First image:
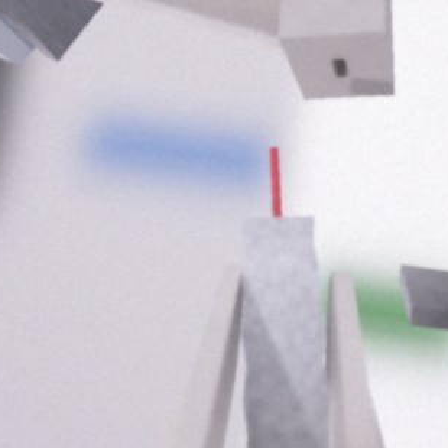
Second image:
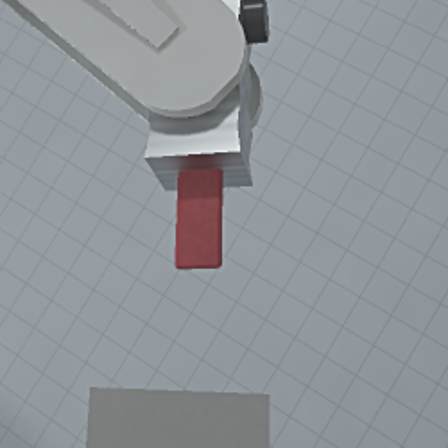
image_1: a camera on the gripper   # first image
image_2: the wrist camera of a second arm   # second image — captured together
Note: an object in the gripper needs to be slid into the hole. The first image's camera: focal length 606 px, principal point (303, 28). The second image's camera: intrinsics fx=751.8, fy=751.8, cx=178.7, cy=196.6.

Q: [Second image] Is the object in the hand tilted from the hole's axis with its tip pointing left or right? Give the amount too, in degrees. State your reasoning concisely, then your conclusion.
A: Tip at (197, 267)
10 mm back along its center line: (200, 174)
If it were straight, that would be at (200, 170)
The difference has a component of 0.3 px left
At about 9.71 px/mm, that's 0.3 / 9.71 = 0.0 mm
Its rear end leans asin(0.0 / 10) = 0° that way
So: 0 deg

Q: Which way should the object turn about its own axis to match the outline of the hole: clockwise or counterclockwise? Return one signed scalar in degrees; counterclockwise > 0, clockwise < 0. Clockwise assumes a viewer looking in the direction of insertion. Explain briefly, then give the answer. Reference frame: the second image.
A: Across its tip, its midline runs from (174, 268) to (221, 266)
Matched to the hole, that would run from (174, 266) to (221, 268)
So it's rolled about 13° clockwise
So: 13

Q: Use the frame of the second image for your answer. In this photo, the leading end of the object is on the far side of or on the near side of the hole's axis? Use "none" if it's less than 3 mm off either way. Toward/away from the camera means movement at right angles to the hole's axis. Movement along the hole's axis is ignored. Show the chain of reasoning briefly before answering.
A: The second image: tip at (197, 267), hole at (179, 390)
The first image: tip at (274, 153), hole at (340, 69)
Let g be the gap along the axis, d the offset away from the second image's camera, and s the offset to the right in the second image
s ≈ 1.5 mm
In the second image it looks 11.9 mm out along the axis: 1.0 g = 11.9
In the first image it looks -8.7 mm across the axis (right is positive): 0.99 d + 0.15 s = -8.7
Solving: g = 11.9 mm, d = -9.0 mm
So: near side

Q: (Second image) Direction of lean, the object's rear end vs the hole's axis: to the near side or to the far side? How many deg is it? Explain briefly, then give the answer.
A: Tip at (197, 267)
10 mm back along its center line: (200, 174)
If it were straight, that would be at (200, 170)
The difference has a component of 3.6 px to the far side
At about 2.76 px/mm, that's 3.6 / 2.76 = 1.3 mm
Its rear end leans asin(1.3 / 10) = 7° that way, so its tip points to the near side
So: far side, 7 deg

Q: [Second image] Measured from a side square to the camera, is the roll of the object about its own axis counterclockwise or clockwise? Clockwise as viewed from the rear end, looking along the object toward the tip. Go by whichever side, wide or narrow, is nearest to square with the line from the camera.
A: clockwise
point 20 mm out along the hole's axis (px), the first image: (337, 210)
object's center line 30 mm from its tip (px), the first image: (286, 417)
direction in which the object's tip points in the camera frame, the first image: [-0.07, -0.81, 0.58]
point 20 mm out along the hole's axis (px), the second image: (186, 208)
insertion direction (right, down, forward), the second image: [-0.04, 0.97, -0.25]
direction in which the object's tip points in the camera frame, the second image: [-0.03, 0.93, -0.38]
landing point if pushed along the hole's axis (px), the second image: (194, 391)
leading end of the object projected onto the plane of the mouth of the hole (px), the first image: (280, 77)
